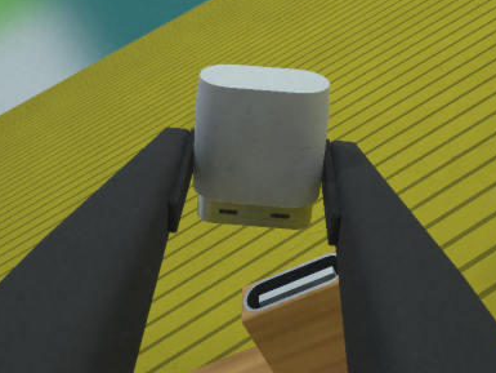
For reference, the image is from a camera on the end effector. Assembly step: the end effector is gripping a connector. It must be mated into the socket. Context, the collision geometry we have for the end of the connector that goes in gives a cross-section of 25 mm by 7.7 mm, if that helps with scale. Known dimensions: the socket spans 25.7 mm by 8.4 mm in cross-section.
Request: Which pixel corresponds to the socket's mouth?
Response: (294, 282)
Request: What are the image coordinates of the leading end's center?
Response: (254, 216)
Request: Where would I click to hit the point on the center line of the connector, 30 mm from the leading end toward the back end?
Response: (263, 90)
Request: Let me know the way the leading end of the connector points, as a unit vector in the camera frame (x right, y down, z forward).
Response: [-0.07, 0.94, 0.34]
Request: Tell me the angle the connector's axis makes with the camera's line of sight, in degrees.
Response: 55 degrees
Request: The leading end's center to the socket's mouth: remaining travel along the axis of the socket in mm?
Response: 25.7 mm
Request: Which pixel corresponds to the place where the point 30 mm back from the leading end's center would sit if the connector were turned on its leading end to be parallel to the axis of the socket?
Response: (188, 104)
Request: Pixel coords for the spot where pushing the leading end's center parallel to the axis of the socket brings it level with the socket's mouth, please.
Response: (302, 300)
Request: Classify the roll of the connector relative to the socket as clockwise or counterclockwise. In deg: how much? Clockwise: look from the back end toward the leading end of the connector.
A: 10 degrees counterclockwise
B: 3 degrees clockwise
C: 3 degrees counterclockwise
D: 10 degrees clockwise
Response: B
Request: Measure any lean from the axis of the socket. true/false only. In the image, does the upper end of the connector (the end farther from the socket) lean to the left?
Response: false
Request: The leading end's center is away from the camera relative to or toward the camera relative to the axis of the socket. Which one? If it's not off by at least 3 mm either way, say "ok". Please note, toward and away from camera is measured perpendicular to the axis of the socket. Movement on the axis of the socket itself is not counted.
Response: Toward
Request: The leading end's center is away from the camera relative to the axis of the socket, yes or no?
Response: No
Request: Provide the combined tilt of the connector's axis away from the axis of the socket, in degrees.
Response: 30 degrees
